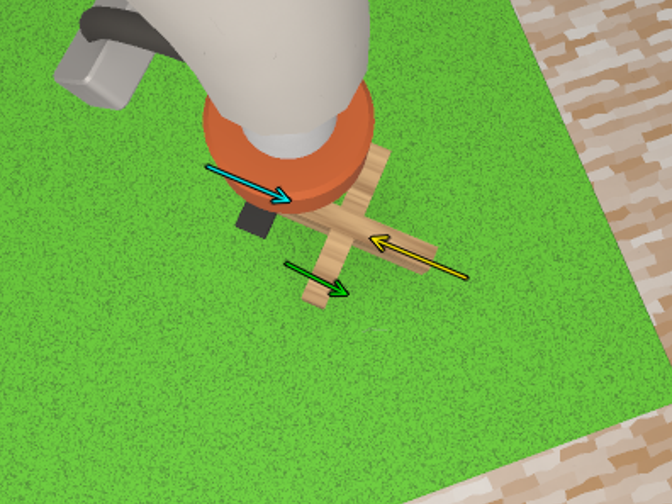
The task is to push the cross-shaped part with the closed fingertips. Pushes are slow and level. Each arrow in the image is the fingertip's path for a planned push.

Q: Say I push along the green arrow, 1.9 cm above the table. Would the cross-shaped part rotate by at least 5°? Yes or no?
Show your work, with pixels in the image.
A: The push goes from [286, 263] to [345, 294].
In the image, it goes mostly right.
The center of mass is at [346, 226].
The push's line passes below the center of mass.
Pushing right, below the center of mass, turns it counterclockwise.
Answer: Yes
